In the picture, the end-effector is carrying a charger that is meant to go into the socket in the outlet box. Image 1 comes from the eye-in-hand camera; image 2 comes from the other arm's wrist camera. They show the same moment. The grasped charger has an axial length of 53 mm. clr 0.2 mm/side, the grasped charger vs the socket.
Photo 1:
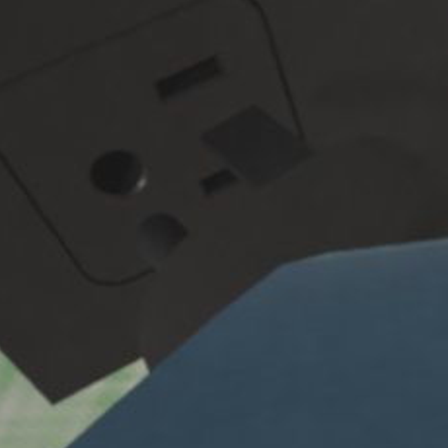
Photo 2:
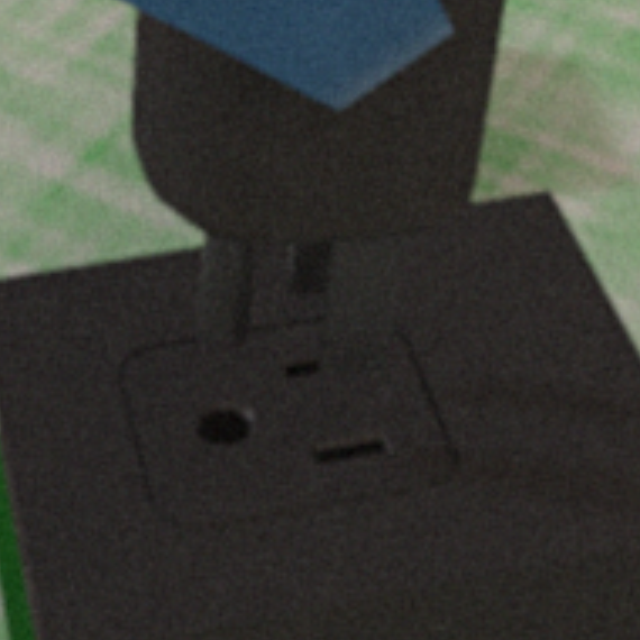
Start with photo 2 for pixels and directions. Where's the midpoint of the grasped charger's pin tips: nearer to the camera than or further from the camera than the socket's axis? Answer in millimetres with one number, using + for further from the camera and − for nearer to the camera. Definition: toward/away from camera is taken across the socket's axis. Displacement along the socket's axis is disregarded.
0.0

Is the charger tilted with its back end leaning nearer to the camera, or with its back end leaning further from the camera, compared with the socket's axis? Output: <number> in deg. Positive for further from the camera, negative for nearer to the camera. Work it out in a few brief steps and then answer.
Tip at (282, 333)
20 mm back along its center line: (301, 151)
If it were straight, that would be at (277, 160)
The difference has a component of 9.5 px further from the camera
At about 6.59 px/mm, that's 9.5 / 6.59 = 1.4 mm
Its back end leans asin(1.4 / 20) = 4° that way, so its tip points nearer to the camera
So: 4

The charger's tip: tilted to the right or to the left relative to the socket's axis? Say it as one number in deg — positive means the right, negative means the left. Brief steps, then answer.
Tip at (282, 333)
20 mm back along its center line: (301, 151)
If it were straight, that would be at (277, 160)
The difference has a component of 24.8 px to the right
At about 11.31 px/mm, that's 24.8 / 11.31 = 2.2 mm
Its back end leans asin(2.2 / 20) = 6° that way, so its tip points to the left
So: -6

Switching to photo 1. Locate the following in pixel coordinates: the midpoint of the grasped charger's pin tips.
(207, 202)

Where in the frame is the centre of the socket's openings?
(169, 151)

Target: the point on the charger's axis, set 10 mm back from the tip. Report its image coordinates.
(257, 250)

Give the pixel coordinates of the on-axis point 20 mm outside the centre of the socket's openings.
(245, 260)

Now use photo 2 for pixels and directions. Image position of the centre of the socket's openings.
(283, 413)

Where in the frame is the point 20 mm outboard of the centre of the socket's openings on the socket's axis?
(278, 252)

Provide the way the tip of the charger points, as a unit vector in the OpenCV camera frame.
[-0.08, 0.81, 0.58]

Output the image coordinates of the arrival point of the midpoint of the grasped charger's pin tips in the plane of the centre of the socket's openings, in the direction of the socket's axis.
(285, 413)

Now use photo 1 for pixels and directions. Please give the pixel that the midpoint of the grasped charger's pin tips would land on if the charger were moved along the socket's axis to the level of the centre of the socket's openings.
(170, 150)
